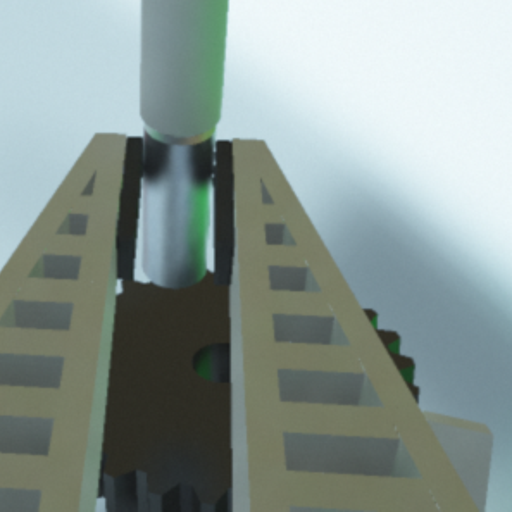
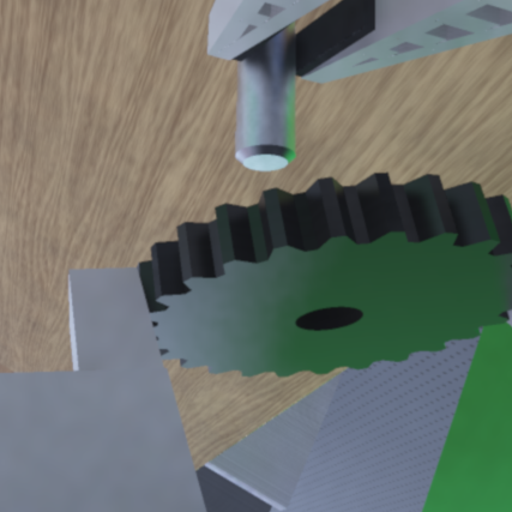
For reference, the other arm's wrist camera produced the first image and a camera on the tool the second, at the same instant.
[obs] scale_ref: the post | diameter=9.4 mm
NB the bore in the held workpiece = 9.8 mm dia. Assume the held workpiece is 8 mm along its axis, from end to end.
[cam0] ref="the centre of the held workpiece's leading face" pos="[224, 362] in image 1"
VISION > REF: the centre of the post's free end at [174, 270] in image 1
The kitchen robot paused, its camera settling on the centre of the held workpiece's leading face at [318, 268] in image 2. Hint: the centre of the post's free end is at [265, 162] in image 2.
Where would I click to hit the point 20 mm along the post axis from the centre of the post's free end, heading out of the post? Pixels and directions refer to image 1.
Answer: [170, 363]

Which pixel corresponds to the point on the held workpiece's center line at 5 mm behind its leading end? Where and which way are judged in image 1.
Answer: [224, 389]

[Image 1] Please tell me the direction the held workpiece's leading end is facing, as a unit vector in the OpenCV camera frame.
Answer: [-0.04, -0.93, -0.37]

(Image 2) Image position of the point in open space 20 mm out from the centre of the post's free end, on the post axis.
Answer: [264, 284]

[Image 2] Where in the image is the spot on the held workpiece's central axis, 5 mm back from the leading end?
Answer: [324, 298]

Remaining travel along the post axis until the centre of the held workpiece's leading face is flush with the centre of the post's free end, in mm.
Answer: 16.6 mm

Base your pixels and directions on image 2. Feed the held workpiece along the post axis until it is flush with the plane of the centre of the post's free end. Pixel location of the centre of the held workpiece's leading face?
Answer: [316, 168]

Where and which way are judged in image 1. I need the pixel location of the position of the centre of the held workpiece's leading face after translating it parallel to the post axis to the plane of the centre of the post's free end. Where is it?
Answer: [230, 284]

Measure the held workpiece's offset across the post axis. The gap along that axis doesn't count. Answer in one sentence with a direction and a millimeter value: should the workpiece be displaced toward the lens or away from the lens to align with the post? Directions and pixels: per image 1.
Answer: It should be displaced 1.8 mm away from the lens.

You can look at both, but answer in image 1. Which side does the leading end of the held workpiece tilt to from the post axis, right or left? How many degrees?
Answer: Left, 4°

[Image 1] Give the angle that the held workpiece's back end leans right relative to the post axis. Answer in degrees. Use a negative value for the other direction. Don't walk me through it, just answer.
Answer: +4

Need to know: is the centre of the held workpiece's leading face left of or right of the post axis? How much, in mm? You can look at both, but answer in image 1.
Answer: Right, 8.2 mm

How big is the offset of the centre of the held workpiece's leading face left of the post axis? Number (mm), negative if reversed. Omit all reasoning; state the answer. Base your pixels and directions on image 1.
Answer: -8.2

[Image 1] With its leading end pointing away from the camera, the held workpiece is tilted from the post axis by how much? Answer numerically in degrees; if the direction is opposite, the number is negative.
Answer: +12

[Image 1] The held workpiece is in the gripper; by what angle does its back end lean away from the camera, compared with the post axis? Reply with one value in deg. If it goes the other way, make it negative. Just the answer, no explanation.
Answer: -12

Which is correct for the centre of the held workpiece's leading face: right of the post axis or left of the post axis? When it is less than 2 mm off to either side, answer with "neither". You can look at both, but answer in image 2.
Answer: Right

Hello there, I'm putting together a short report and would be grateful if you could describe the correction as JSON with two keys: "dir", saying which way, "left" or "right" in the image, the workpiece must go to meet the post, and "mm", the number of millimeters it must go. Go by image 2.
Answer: {"dir": "left", "mm": 7.9}
